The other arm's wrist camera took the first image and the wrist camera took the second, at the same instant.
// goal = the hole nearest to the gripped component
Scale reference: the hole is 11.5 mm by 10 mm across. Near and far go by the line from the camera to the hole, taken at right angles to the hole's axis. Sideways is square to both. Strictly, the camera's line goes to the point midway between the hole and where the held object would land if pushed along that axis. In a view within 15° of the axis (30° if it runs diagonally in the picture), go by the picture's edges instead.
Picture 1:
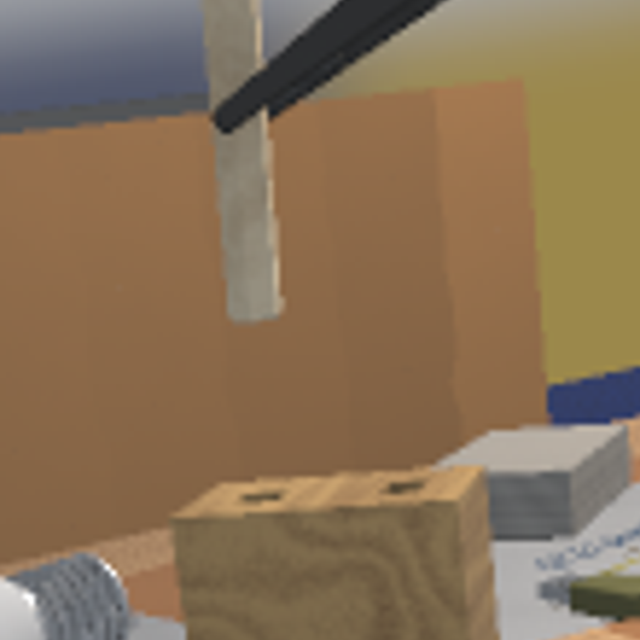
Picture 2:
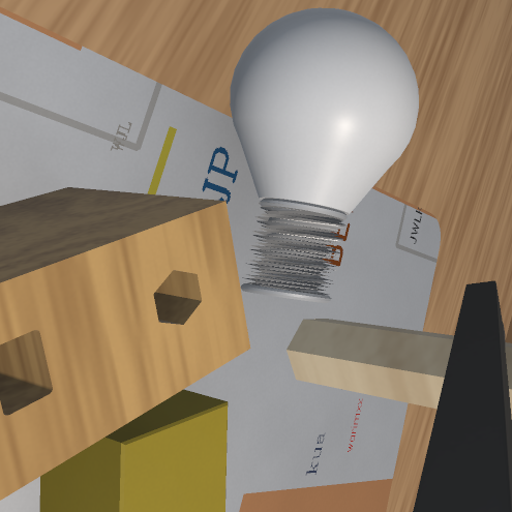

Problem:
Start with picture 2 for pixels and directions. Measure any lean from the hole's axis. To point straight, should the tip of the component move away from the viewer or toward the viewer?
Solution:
toward

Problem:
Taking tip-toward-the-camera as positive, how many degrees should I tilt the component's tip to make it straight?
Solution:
5.9 degrees

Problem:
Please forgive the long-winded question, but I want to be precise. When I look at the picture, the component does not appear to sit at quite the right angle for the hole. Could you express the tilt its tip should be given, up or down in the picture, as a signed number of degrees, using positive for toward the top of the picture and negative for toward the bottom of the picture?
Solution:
+1.7°

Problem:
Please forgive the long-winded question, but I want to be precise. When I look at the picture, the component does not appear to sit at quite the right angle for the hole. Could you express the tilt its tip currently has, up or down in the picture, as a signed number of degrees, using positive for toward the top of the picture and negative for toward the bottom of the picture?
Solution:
-1.7°

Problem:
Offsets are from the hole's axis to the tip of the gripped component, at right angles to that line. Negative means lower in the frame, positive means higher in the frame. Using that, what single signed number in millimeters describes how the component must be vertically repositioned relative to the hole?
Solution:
+4.1 mm

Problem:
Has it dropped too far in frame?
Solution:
Yes

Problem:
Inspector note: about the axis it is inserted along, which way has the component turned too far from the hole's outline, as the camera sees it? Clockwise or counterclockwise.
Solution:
counterclockwise

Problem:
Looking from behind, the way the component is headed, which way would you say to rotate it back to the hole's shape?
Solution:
Clockwise.

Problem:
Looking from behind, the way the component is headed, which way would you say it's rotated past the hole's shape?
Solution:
Counterclockwise.
